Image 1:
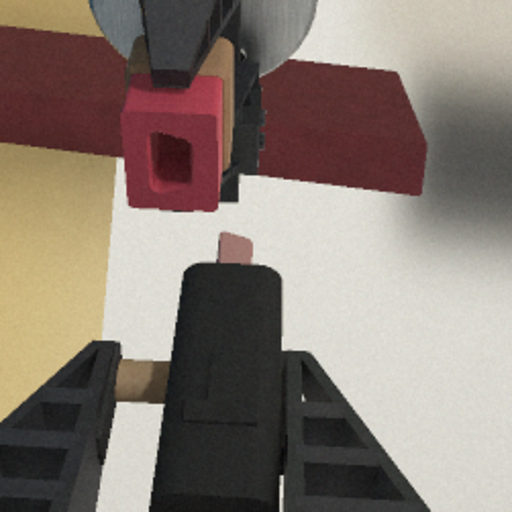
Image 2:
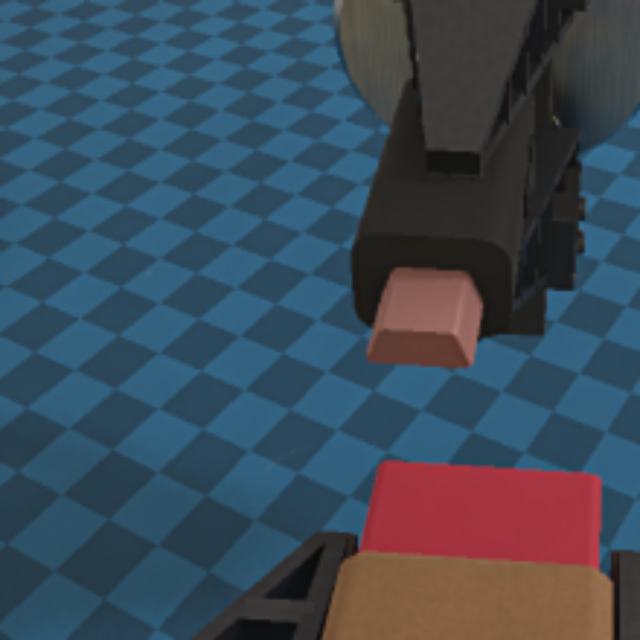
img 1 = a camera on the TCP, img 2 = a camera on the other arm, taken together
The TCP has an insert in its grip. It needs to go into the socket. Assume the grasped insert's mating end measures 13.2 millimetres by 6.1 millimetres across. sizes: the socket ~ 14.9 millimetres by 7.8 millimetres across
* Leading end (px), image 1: [236, 255]
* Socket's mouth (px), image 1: [170, 163]
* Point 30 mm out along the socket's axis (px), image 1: [146, 295]
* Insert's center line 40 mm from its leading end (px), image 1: [218, 483]
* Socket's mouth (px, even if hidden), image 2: [489, 519]
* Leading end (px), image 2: [418, 348]
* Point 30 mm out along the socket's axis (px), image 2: [514, 327]
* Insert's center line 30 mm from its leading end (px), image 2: [453, 189]
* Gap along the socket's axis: 12.7 mm
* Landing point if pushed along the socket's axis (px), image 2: [399, 435]
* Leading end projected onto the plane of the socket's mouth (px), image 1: [239, 204]
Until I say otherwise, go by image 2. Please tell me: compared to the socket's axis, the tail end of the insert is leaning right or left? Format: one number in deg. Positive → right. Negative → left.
0
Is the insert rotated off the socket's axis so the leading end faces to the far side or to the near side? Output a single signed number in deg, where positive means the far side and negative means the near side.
0
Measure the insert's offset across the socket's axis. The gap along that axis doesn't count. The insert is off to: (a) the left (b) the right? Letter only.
a
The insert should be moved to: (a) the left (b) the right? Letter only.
b
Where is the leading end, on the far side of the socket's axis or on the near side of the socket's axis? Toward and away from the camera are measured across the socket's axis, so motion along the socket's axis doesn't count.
Near side
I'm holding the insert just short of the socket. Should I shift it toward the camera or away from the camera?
I should shift it away from the camera.
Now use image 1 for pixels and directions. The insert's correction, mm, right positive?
-14.5 mm
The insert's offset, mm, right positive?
14.5 mm
